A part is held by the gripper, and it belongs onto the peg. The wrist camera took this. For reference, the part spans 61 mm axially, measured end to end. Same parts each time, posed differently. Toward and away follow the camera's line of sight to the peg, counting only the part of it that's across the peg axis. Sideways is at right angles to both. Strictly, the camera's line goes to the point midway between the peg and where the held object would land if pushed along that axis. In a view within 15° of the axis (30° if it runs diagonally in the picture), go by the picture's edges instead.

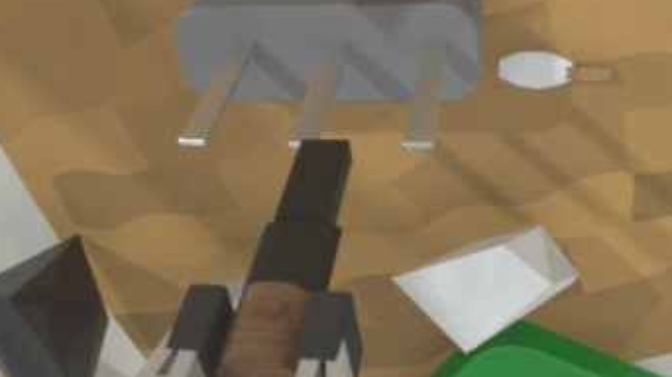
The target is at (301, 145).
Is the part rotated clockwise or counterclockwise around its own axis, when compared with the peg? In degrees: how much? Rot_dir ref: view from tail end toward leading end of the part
0°
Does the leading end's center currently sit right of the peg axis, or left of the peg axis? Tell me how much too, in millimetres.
right, 5.3 mm
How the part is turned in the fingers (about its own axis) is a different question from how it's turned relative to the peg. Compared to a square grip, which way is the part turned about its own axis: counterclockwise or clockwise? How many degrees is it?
0°
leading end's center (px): (327, 150)
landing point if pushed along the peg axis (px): (327, 147)

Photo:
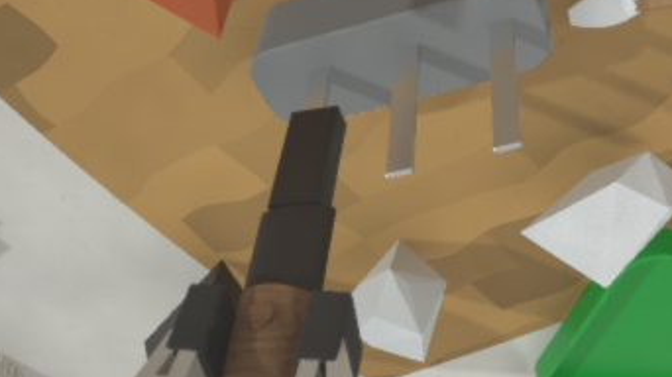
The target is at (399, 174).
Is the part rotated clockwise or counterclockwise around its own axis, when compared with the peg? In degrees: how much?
clockwise, 5°
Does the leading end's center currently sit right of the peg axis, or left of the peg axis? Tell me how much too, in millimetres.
left, 17.8 mm
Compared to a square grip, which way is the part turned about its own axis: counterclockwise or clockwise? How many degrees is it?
counterclockwise, 11°
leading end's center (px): (319, 117)
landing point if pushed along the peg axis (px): (320, 108)

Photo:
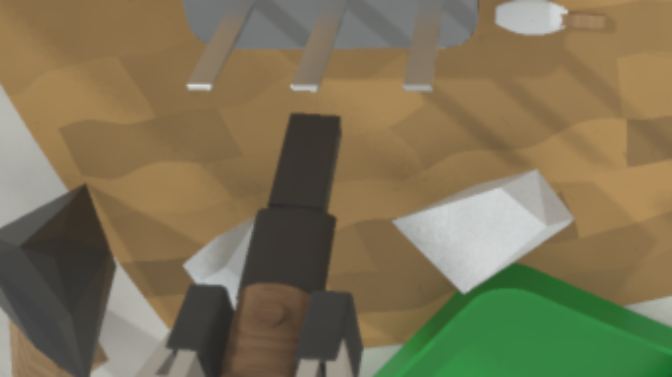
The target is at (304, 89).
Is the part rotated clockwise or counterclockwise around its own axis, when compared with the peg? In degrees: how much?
clockwise, 5°
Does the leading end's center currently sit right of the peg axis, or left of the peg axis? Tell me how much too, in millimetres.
right, 4.5 mm
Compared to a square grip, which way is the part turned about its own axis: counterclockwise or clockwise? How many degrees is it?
clockwise, 5°
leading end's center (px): (316, 123)
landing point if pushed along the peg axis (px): (328, 86)
